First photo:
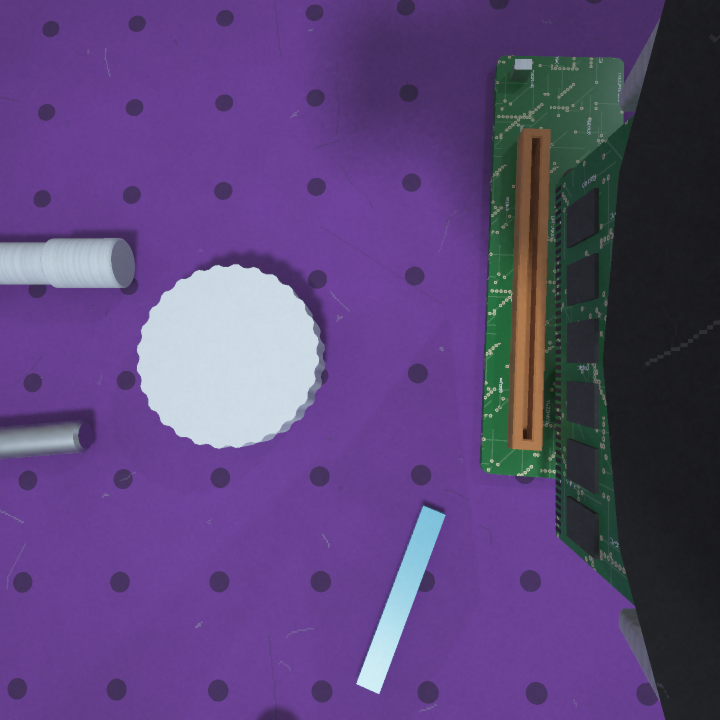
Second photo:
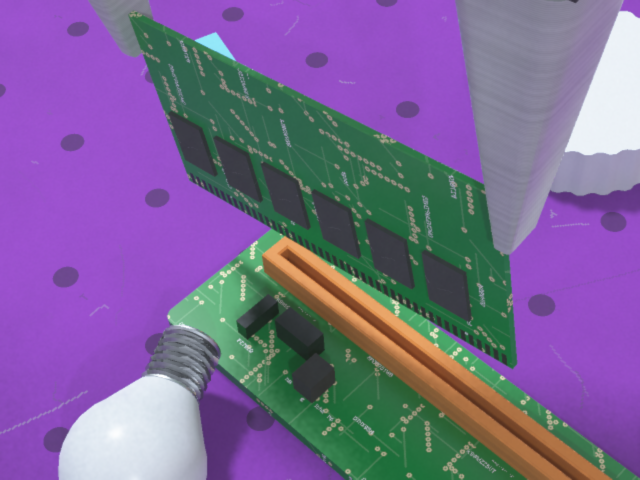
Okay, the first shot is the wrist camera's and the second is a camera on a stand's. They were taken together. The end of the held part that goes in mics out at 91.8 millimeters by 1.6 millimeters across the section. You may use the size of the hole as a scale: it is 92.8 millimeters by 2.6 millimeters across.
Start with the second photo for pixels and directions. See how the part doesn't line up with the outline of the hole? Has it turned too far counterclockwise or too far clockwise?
counterclockwise
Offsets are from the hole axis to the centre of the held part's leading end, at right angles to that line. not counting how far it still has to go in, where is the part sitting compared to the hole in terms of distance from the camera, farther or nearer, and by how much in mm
farther, 14.8 mm
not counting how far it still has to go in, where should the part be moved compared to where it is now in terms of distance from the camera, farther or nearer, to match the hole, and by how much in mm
nearer, 14.8 mm
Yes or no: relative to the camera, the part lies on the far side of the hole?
Yes
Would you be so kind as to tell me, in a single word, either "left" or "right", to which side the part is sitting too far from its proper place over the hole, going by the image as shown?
left
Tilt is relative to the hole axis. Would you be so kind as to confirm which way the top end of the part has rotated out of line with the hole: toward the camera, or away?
Away
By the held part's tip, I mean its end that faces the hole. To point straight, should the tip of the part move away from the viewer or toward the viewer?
away
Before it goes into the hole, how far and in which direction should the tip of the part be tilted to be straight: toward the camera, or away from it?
2° away from the camera
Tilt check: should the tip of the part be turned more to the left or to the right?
left
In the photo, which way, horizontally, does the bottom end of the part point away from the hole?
Right
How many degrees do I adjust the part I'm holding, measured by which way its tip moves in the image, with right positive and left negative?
-7°
